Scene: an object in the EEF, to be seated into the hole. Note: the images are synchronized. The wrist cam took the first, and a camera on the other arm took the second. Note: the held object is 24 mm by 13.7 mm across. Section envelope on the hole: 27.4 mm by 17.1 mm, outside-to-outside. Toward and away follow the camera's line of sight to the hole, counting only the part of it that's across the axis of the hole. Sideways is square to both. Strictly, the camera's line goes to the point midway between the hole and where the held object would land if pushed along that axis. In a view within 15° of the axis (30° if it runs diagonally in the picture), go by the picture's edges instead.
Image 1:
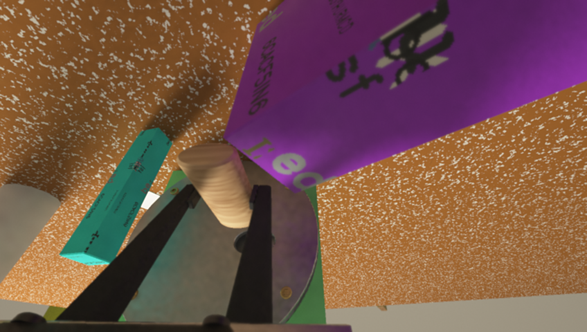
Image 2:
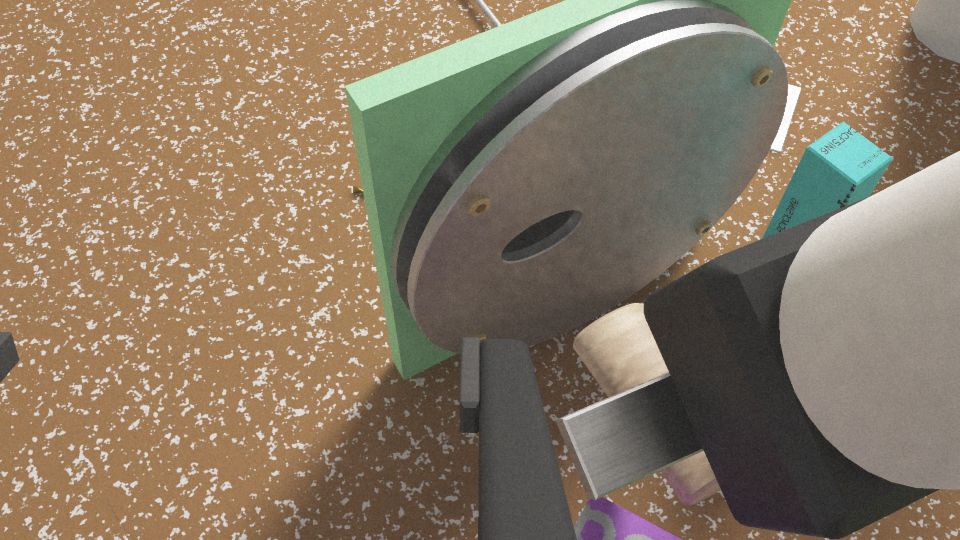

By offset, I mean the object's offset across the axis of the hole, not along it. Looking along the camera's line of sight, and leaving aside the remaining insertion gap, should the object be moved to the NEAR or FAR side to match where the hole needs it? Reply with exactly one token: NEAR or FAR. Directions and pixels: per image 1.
NEAR
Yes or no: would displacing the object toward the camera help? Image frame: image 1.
Yes
